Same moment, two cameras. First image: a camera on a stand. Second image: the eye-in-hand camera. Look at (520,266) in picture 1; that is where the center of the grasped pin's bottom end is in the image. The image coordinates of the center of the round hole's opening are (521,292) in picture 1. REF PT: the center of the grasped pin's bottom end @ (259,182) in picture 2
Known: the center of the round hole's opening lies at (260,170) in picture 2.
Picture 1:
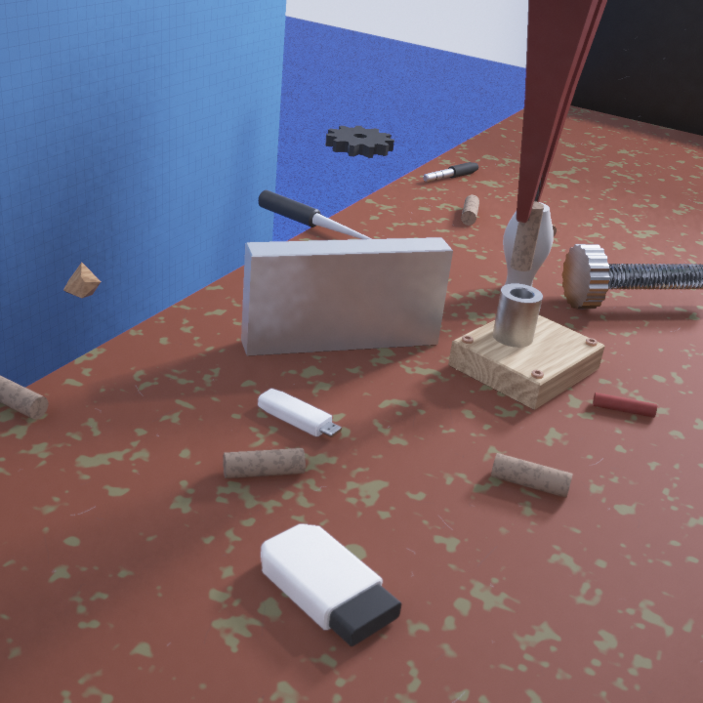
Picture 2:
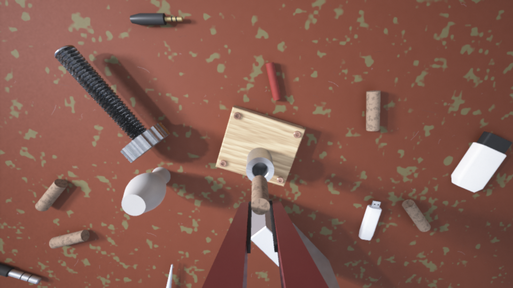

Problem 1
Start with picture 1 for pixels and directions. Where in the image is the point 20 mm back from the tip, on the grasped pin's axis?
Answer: (528,230)

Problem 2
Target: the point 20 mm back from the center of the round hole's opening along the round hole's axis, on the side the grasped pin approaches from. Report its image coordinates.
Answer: (529,257)

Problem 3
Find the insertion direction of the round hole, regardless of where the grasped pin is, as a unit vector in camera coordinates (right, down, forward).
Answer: [-0.10, 0.86, 0.50]

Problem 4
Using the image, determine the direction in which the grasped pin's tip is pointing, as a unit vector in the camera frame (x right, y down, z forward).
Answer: [-0.10, 0.86, 0.50]

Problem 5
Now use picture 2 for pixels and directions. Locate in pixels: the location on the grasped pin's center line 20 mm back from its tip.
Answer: (260,195)

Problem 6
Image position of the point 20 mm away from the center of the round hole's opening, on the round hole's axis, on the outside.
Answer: (260,181)

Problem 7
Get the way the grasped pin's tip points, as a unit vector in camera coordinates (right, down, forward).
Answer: [-0.01, -0.27, 0.96]

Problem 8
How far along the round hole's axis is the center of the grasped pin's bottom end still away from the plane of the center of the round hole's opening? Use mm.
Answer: 13.5 mm

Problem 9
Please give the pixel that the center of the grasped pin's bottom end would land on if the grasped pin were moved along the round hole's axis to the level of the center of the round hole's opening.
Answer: (259,174)

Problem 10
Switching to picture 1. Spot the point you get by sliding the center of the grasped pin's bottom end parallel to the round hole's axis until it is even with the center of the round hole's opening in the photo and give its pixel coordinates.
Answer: (515,290)

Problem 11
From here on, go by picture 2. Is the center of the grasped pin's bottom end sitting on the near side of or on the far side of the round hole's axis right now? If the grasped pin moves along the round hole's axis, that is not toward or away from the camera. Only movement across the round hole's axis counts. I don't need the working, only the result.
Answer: far side

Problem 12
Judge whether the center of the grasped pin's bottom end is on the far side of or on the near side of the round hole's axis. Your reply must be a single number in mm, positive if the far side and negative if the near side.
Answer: +3.4

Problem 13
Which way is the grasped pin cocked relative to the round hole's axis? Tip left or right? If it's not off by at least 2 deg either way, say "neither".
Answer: neither
